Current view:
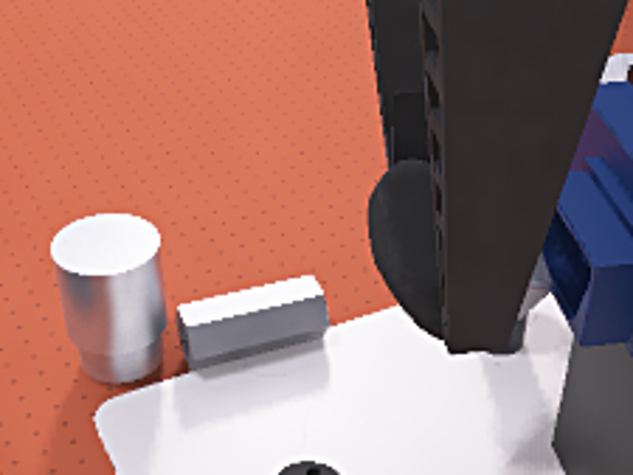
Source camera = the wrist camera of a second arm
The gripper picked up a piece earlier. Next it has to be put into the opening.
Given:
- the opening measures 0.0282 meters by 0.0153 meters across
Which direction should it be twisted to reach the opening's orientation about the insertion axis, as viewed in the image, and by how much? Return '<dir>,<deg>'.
counterclockwise,7
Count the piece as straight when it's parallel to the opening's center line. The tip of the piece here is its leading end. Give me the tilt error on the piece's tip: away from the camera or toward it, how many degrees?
Away from the camera, 11°
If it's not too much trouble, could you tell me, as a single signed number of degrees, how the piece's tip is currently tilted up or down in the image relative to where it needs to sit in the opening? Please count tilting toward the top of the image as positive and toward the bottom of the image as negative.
-16°
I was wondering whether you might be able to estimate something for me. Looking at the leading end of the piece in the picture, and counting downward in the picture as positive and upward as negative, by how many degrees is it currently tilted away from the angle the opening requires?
+16°
